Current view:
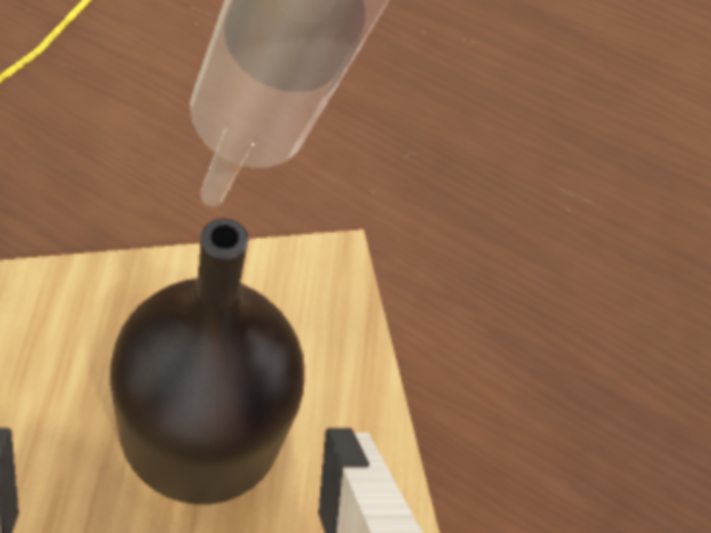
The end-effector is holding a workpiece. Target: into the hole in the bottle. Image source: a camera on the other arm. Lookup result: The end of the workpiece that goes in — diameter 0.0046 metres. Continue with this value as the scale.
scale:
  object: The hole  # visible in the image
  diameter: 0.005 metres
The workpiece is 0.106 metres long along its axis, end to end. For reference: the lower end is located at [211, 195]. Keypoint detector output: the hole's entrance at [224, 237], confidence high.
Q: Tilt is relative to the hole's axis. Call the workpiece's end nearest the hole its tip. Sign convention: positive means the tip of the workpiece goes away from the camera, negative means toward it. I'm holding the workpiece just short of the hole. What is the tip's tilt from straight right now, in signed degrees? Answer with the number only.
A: 3.5
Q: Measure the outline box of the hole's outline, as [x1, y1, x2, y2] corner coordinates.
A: [210, 224, 239, 249]
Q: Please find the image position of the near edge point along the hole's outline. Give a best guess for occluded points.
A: [223, 249]
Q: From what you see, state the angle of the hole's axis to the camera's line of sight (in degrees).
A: 34.0
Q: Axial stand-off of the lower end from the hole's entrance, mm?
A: 10.5 mm
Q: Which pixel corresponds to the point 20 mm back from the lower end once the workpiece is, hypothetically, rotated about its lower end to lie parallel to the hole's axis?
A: [220, 102]
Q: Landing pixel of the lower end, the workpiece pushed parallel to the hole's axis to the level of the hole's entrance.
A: [207, 233]
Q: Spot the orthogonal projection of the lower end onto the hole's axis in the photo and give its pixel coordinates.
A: [229, 199]
